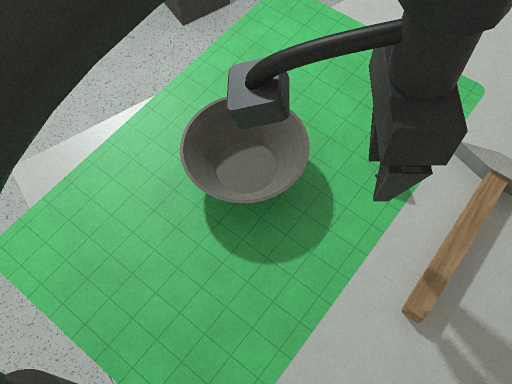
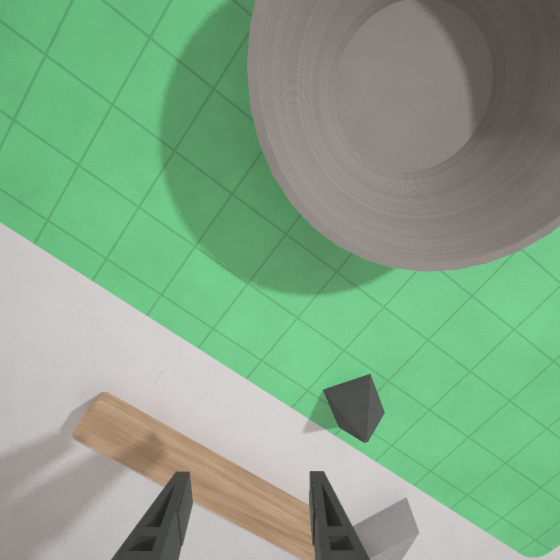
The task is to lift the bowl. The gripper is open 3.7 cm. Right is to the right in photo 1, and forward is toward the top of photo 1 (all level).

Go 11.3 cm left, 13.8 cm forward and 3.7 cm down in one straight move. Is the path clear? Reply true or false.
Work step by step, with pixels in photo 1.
Path of the gripper's tip: [377, 178] to [253, 87]
Height above the table: 9.8 cm to 6.1 cm
Nothing is in the way.
Answer: true
